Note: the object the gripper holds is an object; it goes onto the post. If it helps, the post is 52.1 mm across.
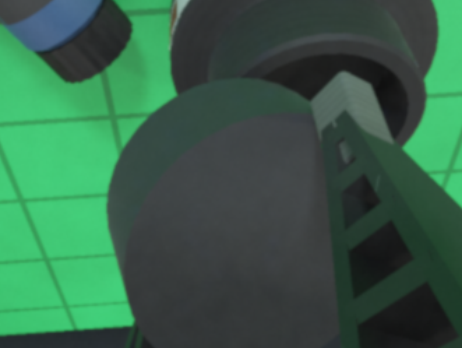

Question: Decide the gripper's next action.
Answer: Swing the object's rear end 18.9° left and 21.7° farther from the camera, pivoting on its leading end. Shift the object 24 mm right and 5 mm closer to the camera. Then slide it straight on.
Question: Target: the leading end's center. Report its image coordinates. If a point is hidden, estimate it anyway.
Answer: (229, 195)
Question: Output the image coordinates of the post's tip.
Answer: (319, 122)
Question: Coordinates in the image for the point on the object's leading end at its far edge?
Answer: (263, 287)
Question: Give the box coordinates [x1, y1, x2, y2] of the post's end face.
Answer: [217, 40, 423, 187]
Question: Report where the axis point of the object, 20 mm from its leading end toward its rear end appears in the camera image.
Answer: (261, 240)
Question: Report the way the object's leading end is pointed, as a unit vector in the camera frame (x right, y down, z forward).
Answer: [-0.30, -0.27, 0.92]
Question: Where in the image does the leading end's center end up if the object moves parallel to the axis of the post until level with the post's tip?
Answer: (225, 152)
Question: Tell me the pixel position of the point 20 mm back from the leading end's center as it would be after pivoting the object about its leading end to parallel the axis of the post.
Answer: (236, 273)
